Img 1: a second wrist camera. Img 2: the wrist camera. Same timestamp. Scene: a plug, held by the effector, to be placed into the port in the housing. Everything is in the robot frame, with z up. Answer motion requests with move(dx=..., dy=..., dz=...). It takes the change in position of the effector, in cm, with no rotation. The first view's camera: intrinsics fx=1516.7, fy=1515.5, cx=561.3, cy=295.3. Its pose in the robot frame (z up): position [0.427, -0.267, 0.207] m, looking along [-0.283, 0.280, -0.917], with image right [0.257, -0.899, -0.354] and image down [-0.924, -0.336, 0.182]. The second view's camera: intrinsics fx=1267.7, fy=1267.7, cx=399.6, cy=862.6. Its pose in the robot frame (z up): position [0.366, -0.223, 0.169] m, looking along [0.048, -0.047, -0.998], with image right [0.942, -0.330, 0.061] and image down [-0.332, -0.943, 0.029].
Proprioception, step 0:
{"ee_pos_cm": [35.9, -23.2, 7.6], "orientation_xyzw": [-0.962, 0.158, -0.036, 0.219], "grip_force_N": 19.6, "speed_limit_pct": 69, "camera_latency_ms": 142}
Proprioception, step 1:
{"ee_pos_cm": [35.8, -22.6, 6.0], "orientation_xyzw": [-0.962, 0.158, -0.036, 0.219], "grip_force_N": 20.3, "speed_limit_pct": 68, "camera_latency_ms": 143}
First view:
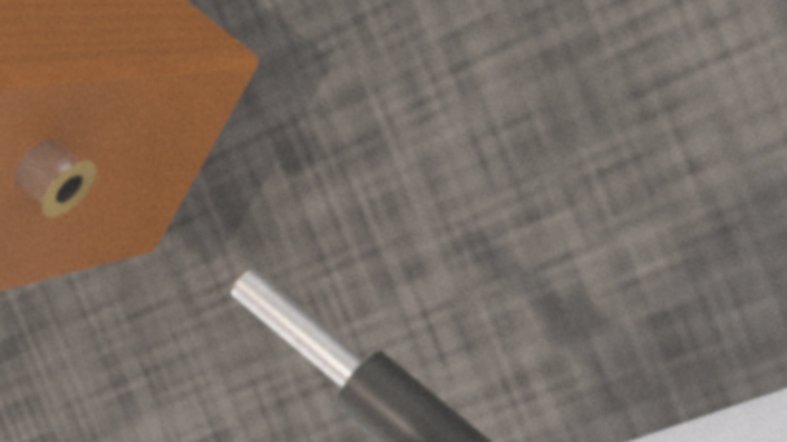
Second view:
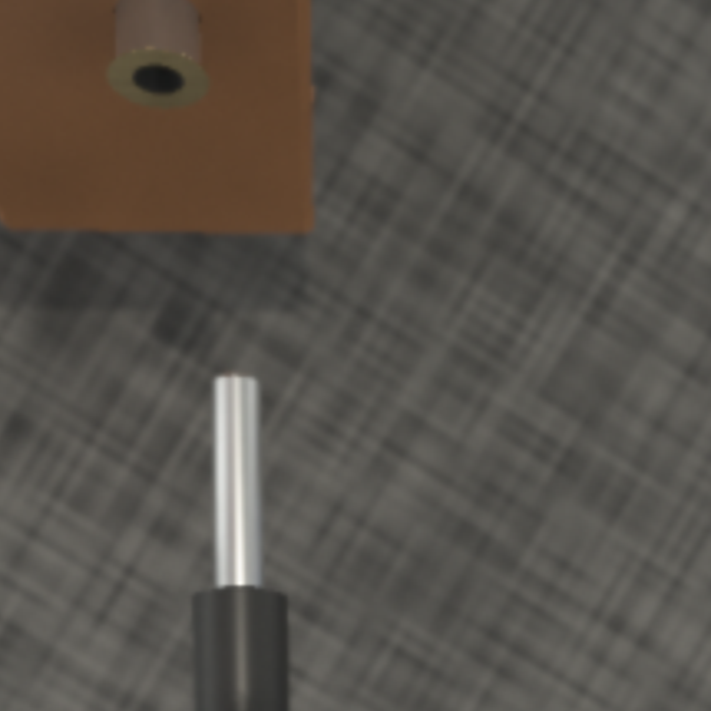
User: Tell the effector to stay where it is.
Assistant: move(dx=0.0, dy=0.0, dz=0.0)

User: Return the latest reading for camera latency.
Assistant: 143 ms

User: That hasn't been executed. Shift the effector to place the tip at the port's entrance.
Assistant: move(dx=0.2, dy=2.5, dz=-0.1)
